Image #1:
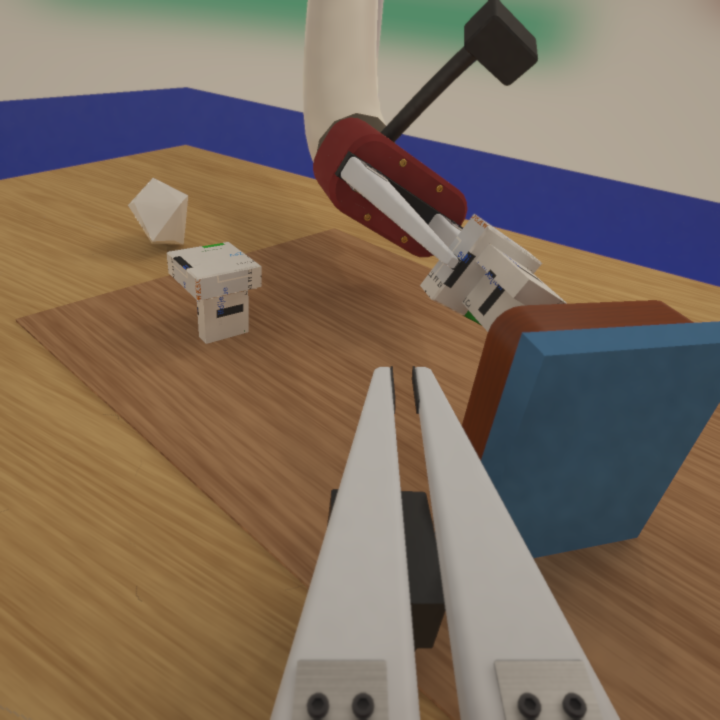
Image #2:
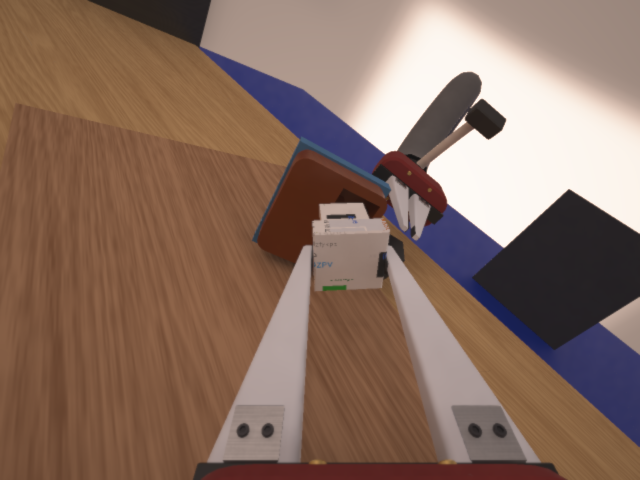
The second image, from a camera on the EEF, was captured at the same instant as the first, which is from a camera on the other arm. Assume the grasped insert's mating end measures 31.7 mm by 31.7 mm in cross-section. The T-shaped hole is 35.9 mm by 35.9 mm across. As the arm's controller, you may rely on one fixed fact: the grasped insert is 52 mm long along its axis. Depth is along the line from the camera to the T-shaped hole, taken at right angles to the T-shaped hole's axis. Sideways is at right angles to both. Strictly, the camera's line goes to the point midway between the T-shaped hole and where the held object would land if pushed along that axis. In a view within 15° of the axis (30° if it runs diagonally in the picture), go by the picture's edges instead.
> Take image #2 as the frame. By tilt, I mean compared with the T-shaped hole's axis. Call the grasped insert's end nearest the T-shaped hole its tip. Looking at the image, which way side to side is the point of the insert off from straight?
Left
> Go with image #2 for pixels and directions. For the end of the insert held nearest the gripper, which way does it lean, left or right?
right
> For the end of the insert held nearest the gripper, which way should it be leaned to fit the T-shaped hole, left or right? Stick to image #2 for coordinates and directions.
left
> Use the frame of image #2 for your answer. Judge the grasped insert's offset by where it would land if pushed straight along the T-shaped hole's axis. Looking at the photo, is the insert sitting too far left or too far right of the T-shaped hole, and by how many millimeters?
Too far left, 9 mm
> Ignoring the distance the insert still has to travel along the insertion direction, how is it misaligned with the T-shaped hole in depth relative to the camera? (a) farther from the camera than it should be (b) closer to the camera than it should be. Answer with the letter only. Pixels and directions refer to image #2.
b
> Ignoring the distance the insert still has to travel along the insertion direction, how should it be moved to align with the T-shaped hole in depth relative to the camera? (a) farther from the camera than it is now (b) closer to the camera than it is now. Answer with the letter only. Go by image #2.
a
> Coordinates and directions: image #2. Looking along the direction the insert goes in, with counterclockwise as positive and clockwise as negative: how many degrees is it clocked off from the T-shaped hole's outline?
28°
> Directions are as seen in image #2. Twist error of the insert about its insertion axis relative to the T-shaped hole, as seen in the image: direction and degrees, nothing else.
counterclockwise 28°
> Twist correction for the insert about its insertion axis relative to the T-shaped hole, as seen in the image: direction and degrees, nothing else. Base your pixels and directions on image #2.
clockwise 28°
